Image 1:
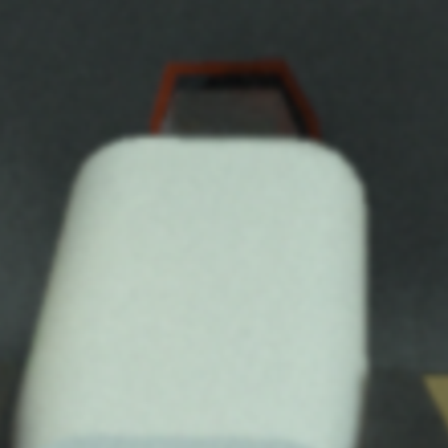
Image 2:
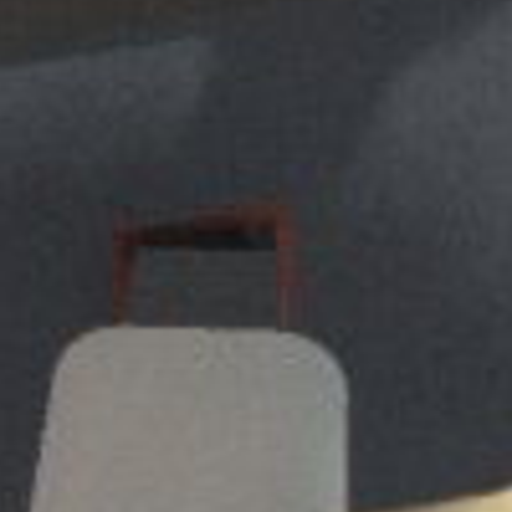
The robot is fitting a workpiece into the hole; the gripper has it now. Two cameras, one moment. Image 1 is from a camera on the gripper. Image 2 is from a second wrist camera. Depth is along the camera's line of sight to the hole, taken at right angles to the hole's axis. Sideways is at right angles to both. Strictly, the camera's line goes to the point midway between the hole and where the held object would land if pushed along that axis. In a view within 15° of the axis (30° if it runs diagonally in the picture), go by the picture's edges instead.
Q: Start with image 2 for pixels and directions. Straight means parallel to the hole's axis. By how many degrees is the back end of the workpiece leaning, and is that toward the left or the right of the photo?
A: 11°, toward the left.
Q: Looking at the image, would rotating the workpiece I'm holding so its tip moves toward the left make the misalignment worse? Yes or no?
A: No
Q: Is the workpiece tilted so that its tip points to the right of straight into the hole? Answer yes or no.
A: yes
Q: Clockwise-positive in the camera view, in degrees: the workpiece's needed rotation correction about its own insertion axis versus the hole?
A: -7°
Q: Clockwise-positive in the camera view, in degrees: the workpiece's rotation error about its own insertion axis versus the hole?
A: 7°
